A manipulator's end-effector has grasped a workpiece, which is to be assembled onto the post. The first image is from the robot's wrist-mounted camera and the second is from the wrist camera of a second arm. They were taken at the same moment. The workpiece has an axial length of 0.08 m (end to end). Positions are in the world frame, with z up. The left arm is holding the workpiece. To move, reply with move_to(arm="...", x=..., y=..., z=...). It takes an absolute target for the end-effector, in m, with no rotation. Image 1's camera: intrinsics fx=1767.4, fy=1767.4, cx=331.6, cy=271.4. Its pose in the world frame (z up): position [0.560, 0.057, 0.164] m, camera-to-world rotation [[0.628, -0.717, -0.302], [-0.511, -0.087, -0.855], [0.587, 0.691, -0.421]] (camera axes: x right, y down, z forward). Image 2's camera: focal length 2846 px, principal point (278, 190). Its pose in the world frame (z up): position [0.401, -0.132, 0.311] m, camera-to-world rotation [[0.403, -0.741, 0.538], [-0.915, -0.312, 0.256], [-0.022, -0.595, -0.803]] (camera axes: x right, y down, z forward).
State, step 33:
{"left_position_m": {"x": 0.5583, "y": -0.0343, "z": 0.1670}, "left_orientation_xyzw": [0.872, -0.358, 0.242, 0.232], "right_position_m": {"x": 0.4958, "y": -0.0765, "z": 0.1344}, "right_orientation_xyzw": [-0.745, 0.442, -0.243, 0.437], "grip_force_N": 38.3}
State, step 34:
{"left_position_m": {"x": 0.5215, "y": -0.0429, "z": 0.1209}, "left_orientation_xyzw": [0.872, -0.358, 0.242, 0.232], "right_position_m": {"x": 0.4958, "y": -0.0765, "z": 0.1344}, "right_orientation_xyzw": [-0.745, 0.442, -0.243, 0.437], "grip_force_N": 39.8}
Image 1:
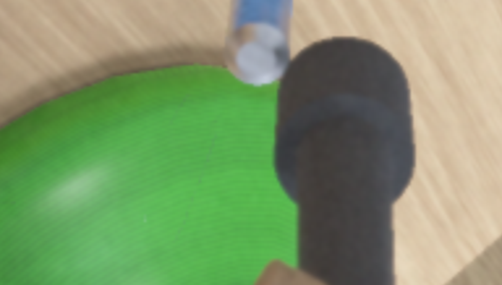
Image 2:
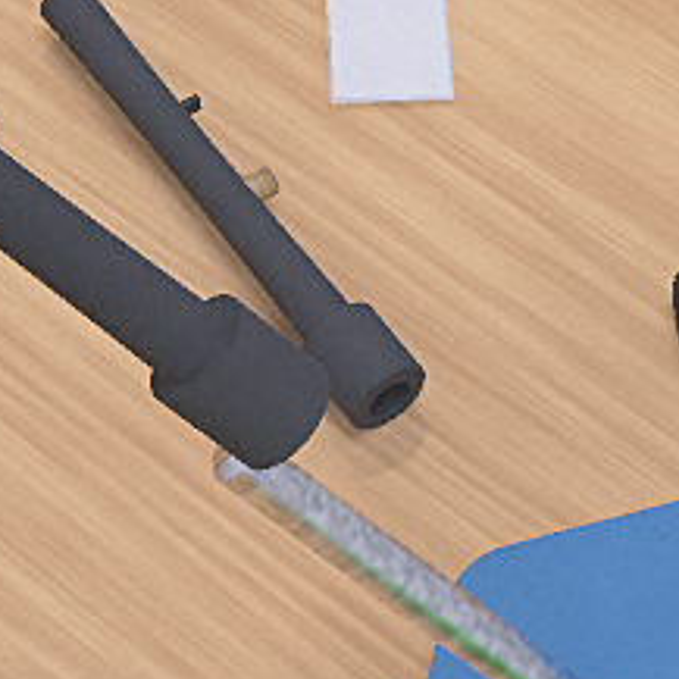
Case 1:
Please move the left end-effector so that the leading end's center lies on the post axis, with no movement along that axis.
move_to(arm="left", x=0.5194, y=-0.0374, z=0.1153)
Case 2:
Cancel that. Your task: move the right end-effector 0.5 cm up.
move_to(arm="right", x=0.4958, y=-0.0765, z=0.1394)
